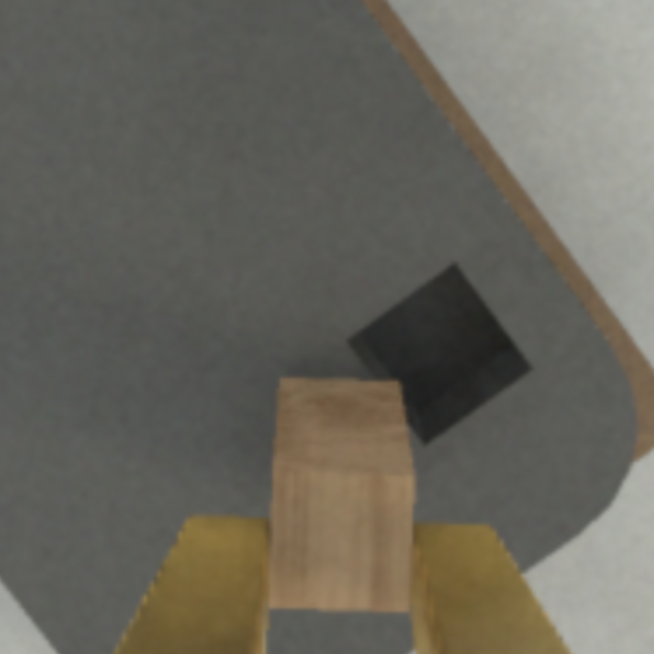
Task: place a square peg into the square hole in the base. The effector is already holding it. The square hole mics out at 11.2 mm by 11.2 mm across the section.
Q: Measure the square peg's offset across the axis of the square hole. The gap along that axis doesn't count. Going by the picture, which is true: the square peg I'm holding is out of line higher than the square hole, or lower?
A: lower
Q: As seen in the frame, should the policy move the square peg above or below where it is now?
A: Above
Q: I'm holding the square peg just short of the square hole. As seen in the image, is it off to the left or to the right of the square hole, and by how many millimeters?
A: To the left, 9 mm
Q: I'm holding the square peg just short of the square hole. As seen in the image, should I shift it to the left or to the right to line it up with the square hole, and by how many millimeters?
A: To the right, 9 mm
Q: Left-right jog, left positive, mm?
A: -9 mm
